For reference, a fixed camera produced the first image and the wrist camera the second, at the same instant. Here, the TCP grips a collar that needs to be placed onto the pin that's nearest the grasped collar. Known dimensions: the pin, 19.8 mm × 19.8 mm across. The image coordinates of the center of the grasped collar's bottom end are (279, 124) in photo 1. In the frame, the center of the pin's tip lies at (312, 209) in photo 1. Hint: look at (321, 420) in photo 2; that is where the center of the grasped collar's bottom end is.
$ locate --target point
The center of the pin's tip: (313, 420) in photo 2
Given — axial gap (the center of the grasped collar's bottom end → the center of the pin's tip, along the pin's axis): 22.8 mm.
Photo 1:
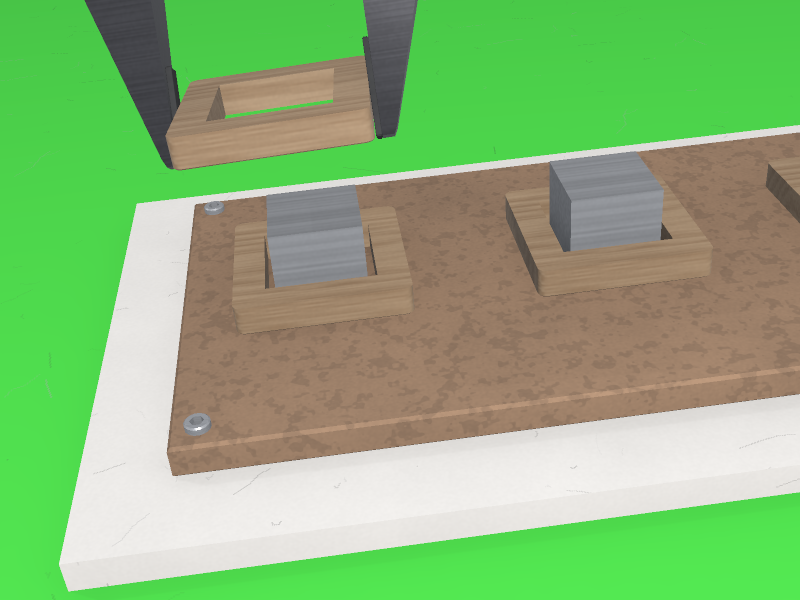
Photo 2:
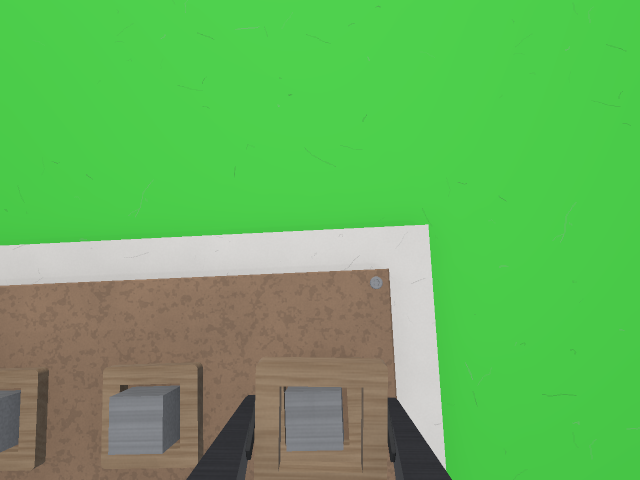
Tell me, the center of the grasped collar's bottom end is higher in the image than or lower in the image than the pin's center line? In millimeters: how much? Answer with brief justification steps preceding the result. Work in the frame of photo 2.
Leading end at (321, 420), pin at (313, 420)
Gap along the axis ≈ 22.8 mm
Pushed straight on, it lands at (325, 401)
Its miss has a component of 19.1 px toward the top of the picture
Scale that way ≈ 2.98 px/mm
Offset = 19.1 / 2.98 = 6.4 mm
Answer: higher, 6.4 mm

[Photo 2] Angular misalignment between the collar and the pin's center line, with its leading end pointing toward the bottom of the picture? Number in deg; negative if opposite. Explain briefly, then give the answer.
Leading end at (321, 420)
10 mm back along its center line: (320, 434)
If it were straight, that would be at (318, 431)
The difference has a component of 3.3 px toward the bottom of the picture
At about 3.82 px/mm, that's 3.3 / 3.82 = 0.9 mm
Its tail end leans asin(0.9 / 10) = 5° that way, so its leading end points toward the top of the picture
Answer: -5

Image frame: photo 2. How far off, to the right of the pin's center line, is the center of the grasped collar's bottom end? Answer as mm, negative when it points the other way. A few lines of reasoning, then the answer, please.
Leading end at (321, 420), pin at (313, 420)
Gap along the axis ≈ 22.8 mm
Pushed straight on, it lands at (325, 401)
Its miss has a component of 11.3 px to the right
Scale that way ≈ 2.86 px/mm
Offset = 11.3 / 2.86 = 4.0 mm
Answer: 4.0

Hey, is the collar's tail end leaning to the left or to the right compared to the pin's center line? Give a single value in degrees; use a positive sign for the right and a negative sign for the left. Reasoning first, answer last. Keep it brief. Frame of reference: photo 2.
Leading end at (321, 420)
10 mm back along its center line: (320, 434)
If it were straight, that would be at (318, 431)
The difference has a component of 2.0 px to the right
At about 3.64 px/mm, that's 2.0 / 3.64 = 0.5 mm
Its tail end leans asin(0.5 / 10) = 3° that way, so its leading end points to the left
Answer: 3

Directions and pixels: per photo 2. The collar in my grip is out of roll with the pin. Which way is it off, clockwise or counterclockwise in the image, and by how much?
Clockwise, by 3°.

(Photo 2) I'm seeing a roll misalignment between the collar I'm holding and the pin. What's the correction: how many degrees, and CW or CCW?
3° CCW
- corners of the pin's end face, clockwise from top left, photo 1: (266, 194), (355, 184), (362, 226), (267, 237)
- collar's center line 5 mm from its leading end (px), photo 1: (274, 100)
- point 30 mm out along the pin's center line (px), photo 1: (294, 76)
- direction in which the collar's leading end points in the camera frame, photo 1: [0.14, 0.88, 0.46]
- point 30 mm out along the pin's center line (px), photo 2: (305, 452)
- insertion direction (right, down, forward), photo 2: [0.06, 0.12, 0.99]
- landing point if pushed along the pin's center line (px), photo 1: (294, 226)
